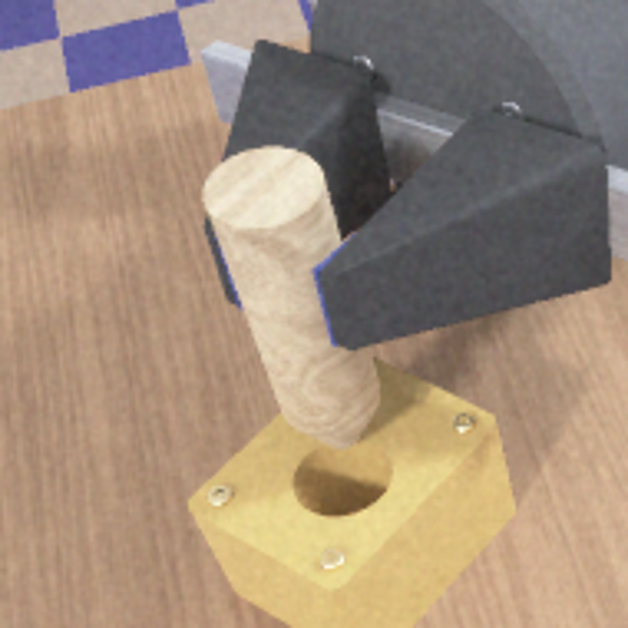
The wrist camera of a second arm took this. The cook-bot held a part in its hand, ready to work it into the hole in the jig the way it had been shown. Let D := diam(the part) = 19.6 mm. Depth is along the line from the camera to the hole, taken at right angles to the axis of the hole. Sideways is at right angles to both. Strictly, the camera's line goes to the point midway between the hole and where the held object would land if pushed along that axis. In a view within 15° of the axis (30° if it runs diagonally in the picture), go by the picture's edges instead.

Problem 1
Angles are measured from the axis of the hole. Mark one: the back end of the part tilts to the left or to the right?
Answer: right
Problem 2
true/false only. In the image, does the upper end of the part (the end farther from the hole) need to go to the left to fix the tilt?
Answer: true
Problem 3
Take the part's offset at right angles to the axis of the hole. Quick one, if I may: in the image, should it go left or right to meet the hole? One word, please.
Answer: left
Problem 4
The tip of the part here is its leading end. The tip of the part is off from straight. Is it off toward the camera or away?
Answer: away
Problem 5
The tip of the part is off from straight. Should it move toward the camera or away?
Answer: toward
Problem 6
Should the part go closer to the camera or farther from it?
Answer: Closer
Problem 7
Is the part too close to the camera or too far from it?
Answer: Too far
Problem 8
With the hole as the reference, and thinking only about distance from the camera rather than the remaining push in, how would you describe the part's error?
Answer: Further from the camera than the target
